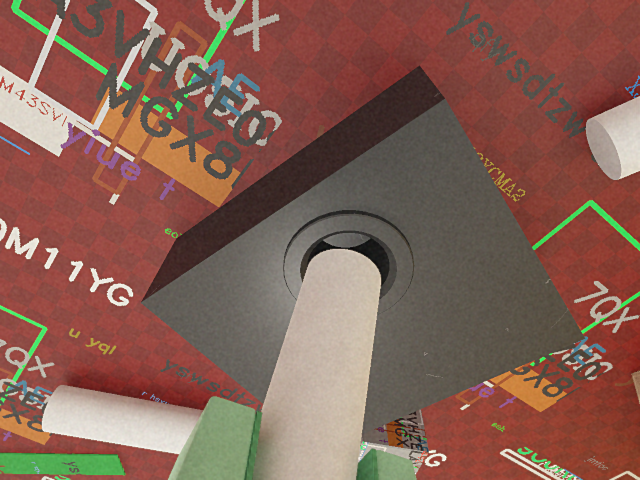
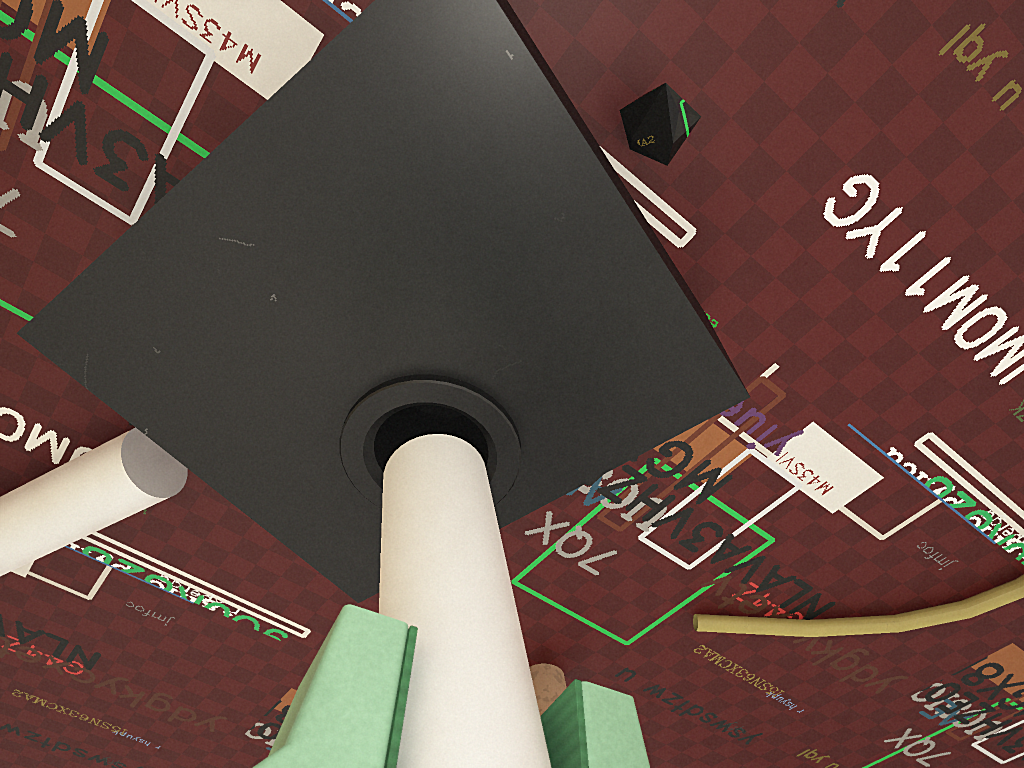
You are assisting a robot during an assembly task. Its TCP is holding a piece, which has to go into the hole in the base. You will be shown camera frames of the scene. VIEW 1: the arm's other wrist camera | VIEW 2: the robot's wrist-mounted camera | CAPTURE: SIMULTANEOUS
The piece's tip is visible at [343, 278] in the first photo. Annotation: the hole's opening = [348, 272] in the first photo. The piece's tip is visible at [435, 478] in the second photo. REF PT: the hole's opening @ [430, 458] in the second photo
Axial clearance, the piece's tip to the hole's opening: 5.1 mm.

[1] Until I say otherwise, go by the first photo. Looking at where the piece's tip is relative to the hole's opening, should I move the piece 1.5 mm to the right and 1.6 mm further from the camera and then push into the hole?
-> No. Tilt the piece's rear end 10 degrees to the right and 6 degrees nearer to the camera, pivoting on its tip. Then make that move, and push it straight in.
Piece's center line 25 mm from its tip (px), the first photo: [328, 345]
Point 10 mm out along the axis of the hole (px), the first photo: [349, 292]
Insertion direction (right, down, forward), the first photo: [0.01, -0.54, 0.84]
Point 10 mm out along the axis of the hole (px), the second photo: [424, 488]
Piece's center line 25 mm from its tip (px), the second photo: [442, 556]
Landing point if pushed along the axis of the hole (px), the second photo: [437, 463]
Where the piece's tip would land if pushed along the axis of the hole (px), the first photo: [343, 268]
